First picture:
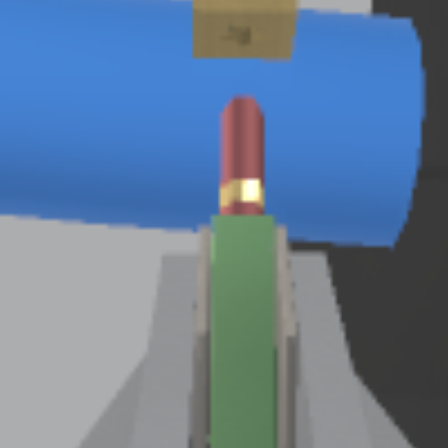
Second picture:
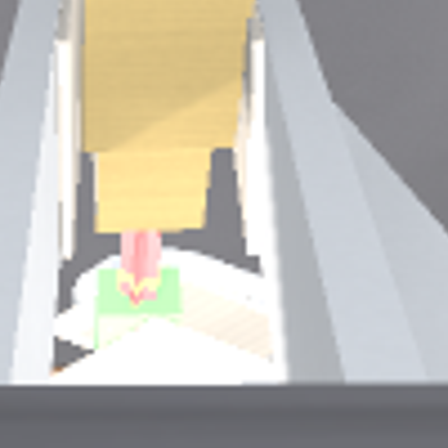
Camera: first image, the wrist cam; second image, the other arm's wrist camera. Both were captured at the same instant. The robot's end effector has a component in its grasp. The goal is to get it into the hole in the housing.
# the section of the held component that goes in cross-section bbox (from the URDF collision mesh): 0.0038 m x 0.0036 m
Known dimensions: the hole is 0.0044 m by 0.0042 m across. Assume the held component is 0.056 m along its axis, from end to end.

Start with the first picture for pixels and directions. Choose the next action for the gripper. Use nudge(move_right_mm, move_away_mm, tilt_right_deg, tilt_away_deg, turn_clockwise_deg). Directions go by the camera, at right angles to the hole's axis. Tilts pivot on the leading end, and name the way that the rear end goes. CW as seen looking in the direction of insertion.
nudge(0.0, 0.0, 0, 0, 0)
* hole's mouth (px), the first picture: [243, 35]
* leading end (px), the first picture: [243, 100]
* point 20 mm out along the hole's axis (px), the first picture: [243, 247]
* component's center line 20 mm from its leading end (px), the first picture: [242, 319]
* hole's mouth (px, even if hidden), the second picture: [146, 186]
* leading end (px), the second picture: [144, 224]
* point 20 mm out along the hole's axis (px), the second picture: [138, 297]
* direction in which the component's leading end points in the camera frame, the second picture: [0.04, -0.67, -0.74]
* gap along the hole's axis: 6.4 mm
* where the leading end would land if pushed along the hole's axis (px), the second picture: [146, 186]
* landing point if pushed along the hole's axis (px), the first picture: [243, 35]
